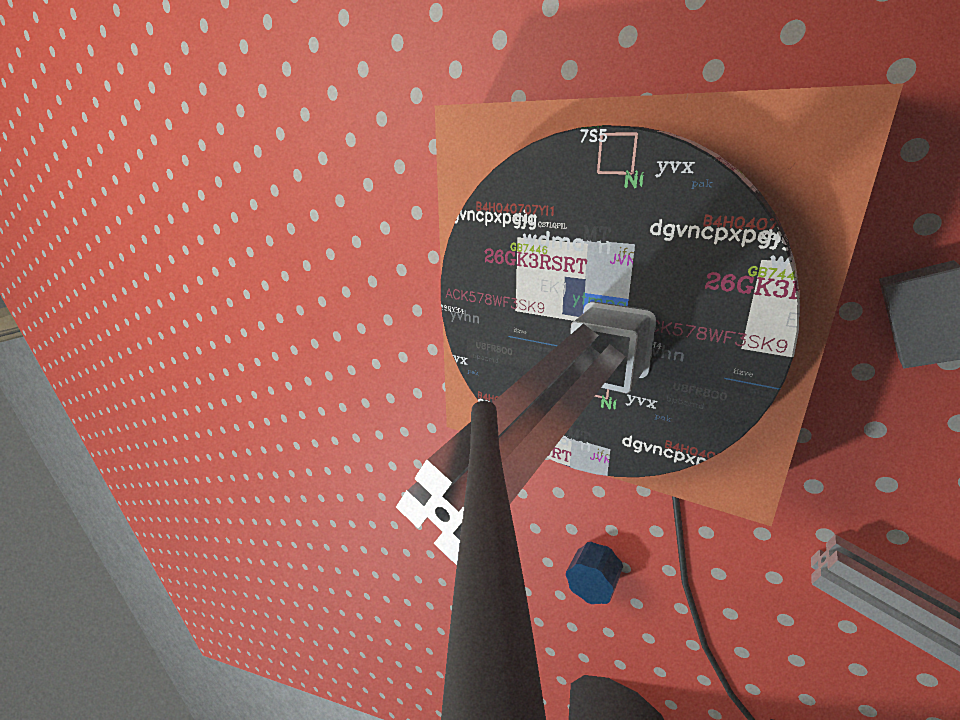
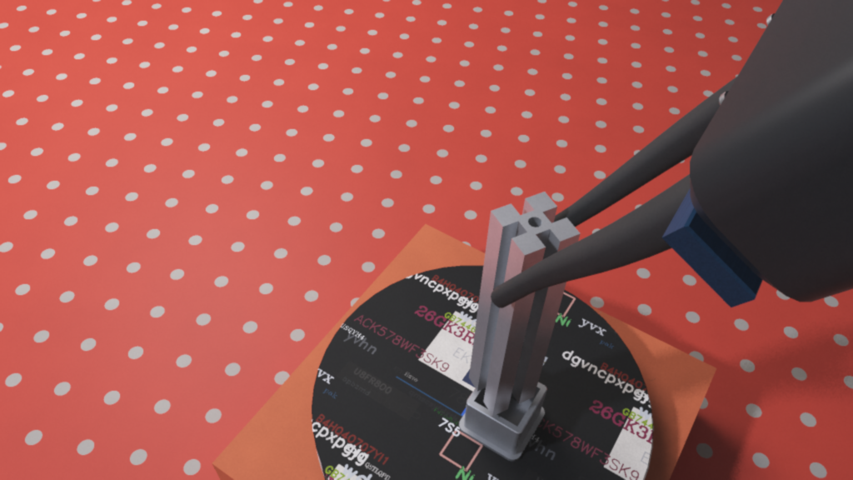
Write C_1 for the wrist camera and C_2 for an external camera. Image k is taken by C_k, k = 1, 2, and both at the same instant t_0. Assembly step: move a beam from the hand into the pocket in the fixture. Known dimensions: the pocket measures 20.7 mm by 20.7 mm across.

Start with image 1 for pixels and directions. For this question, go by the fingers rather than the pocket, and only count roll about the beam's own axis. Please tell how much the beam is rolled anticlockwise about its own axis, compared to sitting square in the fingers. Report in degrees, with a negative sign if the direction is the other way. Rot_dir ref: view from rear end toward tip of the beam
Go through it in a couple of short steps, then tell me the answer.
Across its tip, its midline runs from [569, 342] to [609, 374]
Square in the fingers, that would run from [564, 353] to [614, 363]
So it's rolled about 30° clockwise
So: -30
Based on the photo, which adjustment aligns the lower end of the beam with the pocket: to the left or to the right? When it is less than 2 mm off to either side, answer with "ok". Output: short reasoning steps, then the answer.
Tip at [589, 358], pocket at [600, 357]
Gap along the axis ≈ 2.9 mm
Pushed straight in, it lands at [591, 355]
Its miss has a component of 8.9 px to the left
Scale that way ≈ 2.54 px/mm
Offset = 8.9 / 2.54 = 3.5 mm
So: Right
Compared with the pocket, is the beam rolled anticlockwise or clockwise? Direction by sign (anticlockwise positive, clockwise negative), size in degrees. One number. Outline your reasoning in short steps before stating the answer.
Across its tip, its midline runs from [569, 342] to [609, 374]
Matched to the pocket, that would run from [564, 353] to [614, 363]
So it's rolled about 30° clockwise
So: -30
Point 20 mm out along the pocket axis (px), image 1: [583, 376]
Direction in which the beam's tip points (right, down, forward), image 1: [0.50, -0.36, 0.79]
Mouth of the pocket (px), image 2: [507, 394]
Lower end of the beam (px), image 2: [501, 387]
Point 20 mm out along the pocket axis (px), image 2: [512, 370]
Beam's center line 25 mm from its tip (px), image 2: [507, 355]
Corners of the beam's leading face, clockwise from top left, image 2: [468, 377], [509, 359], [533, 396], [492, 416]
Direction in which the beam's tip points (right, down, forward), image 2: [-0.03, 0.66, 0.76]
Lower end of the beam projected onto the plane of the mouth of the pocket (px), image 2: [500, 390]
